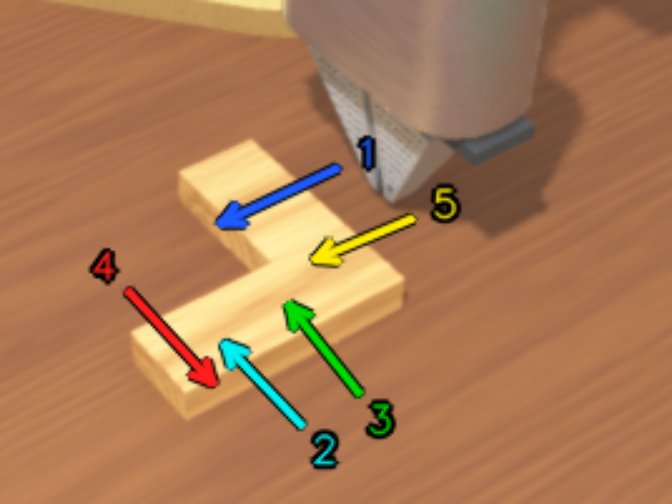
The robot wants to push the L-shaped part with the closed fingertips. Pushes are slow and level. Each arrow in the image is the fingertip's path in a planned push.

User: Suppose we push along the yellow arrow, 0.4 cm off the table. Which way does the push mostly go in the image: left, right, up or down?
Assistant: left

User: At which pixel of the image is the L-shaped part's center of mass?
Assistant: (266, 275)

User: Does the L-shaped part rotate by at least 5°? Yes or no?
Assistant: No
